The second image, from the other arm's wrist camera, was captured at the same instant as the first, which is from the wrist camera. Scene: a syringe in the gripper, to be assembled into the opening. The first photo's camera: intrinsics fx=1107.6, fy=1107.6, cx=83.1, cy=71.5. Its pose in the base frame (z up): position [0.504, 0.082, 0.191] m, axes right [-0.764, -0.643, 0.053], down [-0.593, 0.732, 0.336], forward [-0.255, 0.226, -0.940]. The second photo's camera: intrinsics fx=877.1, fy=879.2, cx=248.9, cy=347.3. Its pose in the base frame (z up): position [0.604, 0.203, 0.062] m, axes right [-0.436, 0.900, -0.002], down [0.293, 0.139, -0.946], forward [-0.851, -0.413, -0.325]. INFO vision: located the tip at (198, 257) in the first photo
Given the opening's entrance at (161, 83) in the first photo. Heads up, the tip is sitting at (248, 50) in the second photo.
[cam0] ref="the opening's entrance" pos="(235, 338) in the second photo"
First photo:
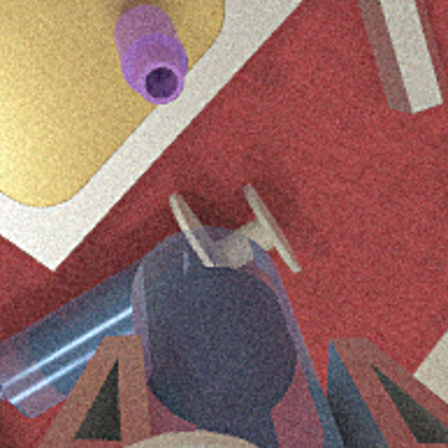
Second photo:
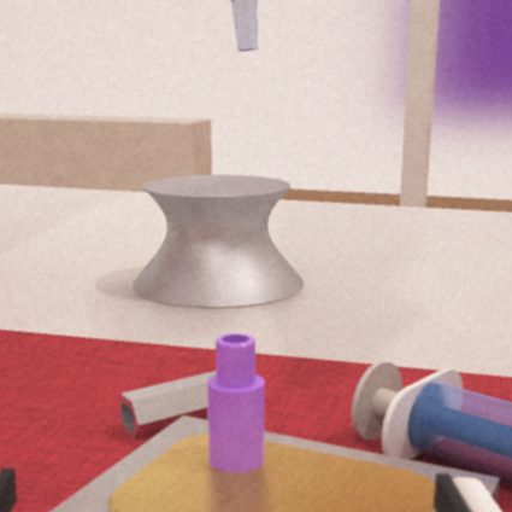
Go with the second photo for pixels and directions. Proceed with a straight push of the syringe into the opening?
No. Swing the syringe's rear end 4° right and 5° away from the camera, pivoting on its tip. Move the syringe 2.9 mm left and 1.6 mm away from the camera. Then push it straight in.
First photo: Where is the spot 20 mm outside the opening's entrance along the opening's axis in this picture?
(175, 124)
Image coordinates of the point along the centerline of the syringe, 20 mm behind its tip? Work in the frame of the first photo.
(213, 327)
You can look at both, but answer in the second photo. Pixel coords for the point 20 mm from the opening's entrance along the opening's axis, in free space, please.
(234, 249)
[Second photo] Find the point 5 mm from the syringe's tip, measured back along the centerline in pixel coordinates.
(246, 23)
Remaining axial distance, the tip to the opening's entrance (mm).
60.4 mm
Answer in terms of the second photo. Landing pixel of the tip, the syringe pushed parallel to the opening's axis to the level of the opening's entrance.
(248, 341)
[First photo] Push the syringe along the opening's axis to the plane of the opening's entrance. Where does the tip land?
(149, 96)
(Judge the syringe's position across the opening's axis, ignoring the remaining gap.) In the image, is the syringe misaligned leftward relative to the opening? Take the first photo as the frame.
Yes
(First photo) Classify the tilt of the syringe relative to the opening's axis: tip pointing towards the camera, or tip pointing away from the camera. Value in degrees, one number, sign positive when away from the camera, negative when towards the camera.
6
